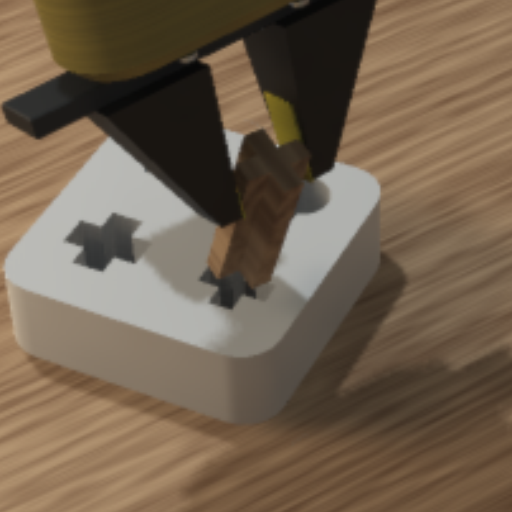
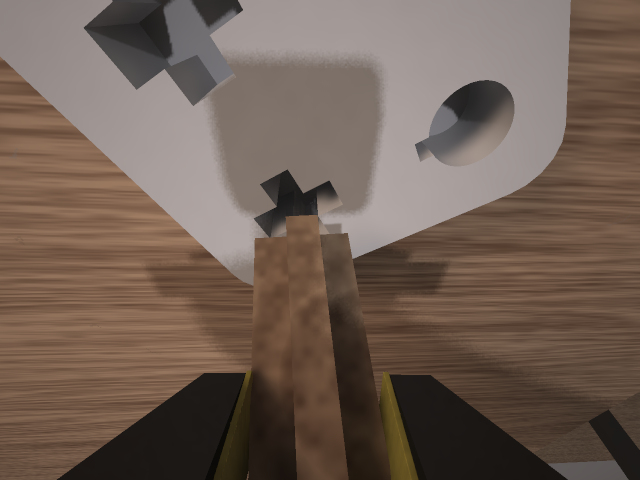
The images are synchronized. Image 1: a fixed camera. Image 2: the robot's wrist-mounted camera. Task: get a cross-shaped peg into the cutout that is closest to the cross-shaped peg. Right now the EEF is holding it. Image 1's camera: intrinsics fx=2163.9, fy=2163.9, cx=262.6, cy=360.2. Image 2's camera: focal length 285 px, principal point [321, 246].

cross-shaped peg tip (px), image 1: [242, 258]
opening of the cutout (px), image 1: [237, 282]
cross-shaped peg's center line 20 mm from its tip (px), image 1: [255, 217]
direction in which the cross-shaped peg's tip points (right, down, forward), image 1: [-0.19, 0.52, 0.83]
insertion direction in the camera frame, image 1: [0.04, 0.71, 0.70]
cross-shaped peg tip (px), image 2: [302, 243]
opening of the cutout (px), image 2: [297, 211]
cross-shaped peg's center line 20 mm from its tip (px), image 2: [309, 332]
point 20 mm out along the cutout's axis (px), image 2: [296, 267]
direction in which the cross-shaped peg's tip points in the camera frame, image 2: [-0.10, -0.85, 0.53]
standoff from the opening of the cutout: 10.2 mm
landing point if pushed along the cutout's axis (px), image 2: [302, 217]
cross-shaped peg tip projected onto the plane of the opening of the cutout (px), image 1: [243, 285]

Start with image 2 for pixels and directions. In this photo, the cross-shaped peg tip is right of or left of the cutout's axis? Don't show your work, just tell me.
right

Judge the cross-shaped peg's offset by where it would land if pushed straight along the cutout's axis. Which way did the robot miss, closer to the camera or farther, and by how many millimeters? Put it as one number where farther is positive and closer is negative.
+1.8 mm

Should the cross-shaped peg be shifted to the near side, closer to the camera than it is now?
Yes

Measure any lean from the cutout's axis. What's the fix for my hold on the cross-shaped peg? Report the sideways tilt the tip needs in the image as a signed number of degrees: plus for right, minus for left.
3.9°

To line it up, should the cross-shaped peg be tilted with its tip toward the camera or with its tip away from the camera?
Tilt it 18.1° with its tip away from the camera.

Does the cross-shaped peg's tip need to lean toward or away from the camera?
It needs to lean away from the camera.

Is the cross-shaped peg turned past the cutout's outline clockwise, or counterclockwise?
clockwise

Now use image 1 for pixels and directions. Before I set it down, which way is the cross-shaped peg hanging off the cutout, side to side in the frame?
Right

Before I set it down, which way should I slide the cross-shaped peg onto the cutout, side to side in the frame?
Left
